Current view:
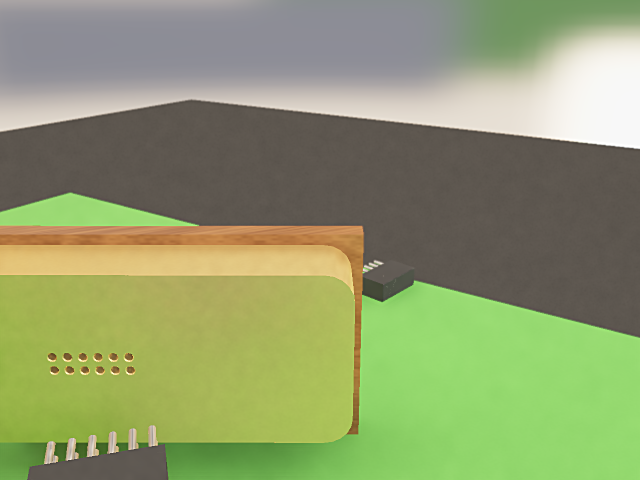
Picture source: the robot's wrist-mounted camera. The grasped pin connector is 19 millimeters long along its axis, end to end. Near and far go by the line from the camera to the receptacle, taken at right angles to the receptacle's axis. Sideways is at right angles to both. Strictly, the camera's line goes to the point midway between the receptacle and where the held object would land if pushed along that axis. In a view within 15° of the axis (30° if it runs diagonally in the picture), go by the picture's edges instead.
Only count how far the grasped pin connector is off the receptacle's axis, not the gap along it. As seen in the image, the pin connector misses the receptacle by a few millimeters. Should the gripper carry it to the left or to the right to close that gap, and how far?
To the left, 10.1 mm

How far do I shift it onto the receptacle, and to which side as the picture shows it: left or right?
10.1 mm to the left

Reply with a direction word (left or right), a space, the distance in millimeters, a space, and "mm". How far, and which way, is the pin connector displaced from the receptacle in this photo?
right 10.1 mm

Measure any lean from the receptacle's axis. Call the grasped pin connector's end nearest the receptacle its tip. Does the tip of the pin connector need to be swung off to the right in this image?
Yes.

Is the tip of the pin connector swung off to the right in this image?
No.

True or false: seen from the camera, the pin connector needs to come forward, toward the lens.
False
